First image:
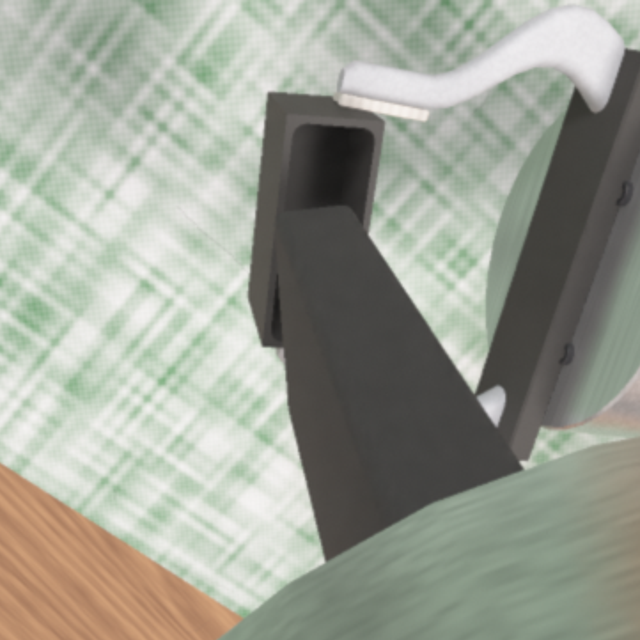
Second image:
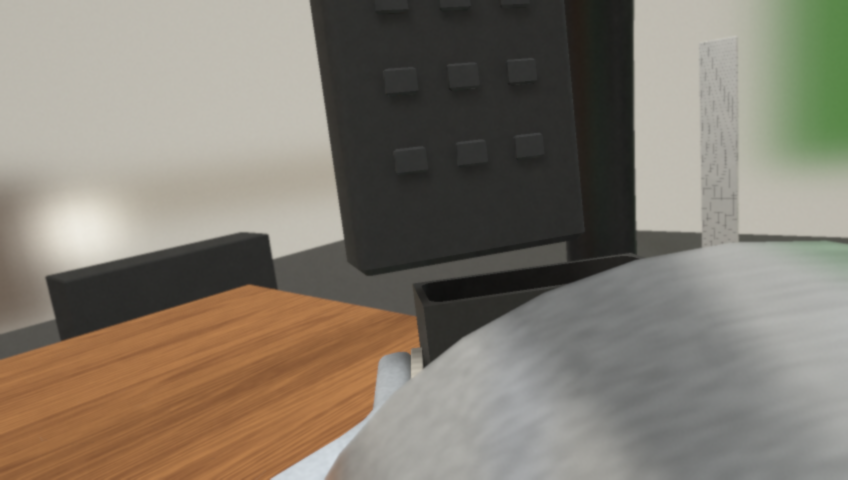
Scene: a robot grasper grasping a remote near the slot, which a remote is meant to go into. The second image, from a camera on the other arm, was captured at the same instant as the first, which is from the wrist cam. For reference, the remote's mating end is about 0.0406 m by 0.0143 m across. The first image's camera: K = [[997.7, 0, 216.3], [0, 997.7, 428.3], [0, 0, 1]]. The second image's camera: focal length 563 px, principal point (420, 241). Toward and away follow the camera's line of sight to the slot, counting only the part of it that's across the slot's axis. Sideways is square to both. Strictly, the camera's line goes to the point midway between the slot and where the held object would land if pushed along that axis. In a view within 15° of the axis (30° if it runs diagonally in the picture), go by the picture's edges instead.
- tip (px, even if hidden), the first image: (318, 314)
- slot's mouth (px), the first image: (320, 239)
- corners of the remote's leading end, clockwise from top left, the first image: (280, 217), (346, 210), (354, 403), (293, 409)
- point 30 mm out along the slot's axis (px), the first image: (350, 288)
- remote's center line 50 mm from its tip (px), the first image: (364, 432)
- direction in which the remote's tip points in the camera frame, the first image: [-0.04, -0.44, 0.90]
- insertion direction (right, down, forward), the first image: [-0.06, -0.43, 0.90]
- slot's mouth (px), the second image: (538, 277)
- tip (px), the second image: (466, 253)
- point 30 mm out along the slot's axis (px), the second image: (523, 107)
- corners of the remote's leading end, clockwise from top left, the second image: (354, 267), (546, 234), (579, 239), (367, 276)
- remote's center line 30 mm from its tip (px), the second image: (446, 78)
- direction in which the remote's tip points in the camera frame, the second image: [0.13, 0.98, 0.13]
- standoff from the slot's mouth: 6.1 mm
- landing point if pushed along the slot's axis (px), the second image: (470, 286)
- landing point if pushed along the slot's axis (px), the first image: (313, 303)

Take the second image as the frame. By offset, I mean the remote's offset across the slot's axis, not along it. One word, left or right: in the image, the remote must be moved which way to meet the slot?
right

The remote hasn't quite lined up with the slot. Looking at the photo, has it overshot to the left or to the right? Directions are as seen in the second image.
It has overshot to the left.

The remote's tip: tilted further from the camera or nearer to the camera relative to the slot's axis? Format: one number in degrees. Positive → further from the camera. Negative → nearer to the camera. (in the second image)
-1

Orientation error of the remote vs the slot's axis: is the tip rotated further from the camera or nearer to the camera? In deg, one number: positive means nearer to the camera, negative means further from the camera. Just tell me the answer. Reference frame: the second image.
1

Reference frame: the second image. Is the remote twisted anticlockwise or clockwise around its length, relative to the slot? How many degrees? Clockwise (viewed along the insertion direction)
anticlockwise, 10°

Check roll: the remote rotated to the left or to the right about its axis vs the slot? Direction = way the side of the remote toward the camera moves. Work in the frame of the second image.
right

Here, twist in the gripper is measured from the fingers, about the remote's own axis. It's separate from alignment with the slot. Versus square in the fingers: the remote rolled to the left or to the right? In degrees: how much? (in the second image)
0°

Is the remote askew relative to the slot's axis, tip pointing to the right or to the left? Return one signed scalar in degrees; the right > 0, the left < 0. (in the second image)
1

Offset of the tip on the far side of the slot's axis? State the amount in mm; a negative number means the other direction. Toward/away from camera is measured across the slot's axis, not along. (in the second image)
-3.2

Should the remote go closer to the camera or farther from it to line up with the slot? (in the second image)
Farther
